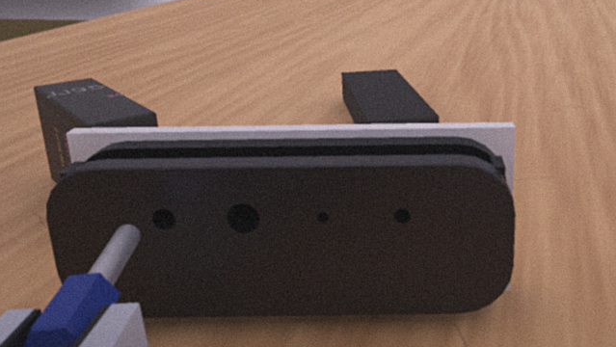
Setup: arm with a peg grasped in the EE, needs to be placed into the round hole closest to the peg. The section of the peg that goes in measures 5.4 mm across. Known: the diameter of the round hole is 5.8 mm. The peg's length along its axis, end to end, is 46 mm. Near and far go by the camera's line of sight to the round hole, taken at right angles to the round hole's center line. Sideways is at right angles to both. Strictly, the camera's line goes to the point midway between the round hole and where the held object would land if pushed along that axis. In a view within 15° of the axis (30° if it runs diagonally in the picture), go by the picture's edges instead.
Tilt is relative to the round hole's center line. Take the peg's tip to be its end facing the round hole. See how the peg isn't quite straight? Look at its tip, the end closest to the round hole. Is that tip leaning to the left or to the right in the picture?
Left

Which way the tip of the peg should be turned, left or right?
It should be turned to the right.

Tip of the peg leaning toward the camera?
No

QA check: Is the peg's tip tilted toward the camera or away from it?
The tip is tilted 6° away from the camera.

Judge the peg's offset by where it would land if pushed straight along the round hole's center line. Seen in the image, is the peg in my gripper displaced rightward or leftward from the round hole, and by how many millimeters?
Leftward, 4 mm

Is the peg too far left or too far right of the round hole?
left
